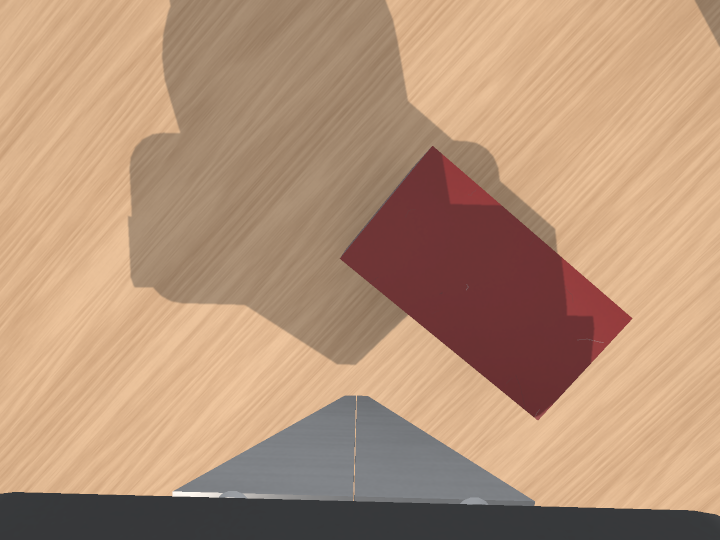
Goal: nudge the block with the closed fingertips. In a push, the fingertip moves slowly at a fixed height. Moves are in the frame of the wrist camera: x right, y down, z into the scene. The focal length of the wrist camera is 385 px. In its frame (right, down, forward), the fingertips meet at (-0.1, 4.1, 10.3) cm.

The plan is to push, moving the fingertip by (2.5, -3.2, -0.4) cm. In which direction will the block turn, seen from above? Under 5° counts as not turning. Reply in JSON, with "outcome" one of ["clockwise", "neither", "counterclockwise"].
{"outcome": "neither"}
